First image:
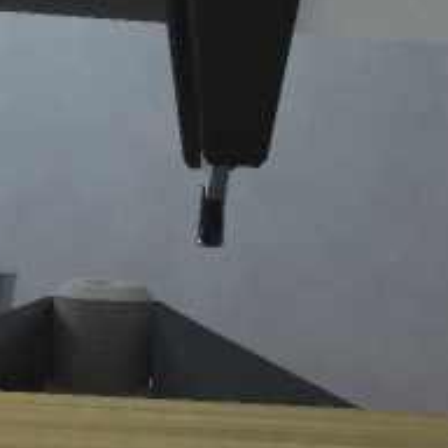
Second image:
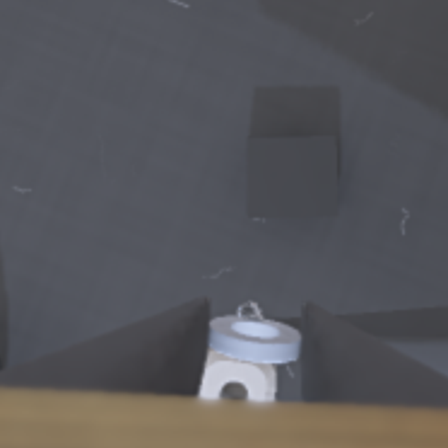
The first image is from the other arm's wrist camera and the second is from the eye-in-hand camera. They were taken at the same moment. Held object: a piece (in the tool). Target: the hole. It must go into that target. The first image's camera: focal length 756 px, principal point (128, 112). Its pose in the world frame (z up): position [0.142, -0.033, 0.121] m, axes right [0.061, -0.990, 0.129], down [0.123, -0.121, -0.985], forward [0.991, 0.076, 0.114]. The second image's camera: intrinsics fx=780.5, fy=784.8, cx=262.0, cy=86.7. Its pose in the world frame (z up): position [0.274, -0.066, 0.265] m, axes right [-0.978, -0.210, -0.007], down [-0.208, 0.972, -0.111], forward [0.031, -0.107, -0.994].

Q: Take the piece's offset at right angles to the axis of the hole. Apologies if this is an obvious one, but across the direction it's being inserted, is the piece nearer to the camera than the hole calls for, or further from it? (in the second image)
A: nearer
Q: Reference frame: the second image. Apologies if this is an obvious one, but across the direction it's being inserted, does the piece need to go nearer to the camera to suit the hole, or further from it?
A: further
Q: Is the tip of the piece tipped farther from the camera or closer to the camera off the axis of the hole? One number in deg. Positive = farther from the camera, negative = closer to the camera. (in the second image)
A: +0.8
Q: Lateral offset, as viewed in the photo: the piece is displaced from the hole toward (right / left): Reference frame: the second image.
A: Right
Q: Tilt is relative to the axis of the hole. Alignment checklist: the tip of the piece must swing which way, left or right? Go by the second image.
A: right
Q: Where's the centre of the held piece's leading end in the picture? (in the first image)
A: (209, 245)
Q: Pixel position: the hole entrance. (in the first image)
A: (103, 282)
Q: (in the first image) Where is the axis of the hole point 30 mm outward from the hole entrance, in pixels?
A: (112, 107)
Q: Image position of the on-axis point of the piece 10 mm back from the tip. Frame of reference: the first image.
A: (213, 186)
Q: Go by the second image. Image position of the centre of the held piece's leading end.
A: (249, 314)
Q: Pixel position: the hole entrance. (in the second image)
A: (233, 396)
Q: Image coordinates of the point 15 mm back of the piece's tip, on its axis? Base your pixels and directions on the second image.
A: (254, 337)
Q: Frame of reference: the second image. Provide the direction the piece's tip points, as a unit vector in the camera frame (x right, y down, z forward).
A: [-0.07, 0.03, 1.00]
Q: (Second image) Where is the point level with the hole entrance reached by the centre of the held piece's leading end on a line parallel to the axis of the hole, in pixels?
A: (251, 305)
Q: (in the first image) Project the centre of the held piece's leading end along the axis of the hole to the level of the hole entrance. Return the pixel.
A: (208, 288)
